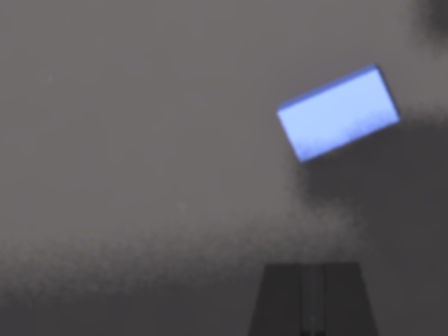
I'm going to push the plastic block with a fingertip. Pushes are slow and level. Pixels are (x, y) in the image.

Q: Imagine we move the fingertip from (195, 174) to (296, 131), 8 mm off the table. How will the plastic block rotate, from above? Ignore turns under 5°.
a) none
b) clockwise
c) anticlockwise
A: a

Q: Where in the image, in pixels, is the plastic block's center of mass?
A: (337, 112)

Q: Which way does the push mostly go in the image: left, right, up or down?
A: right
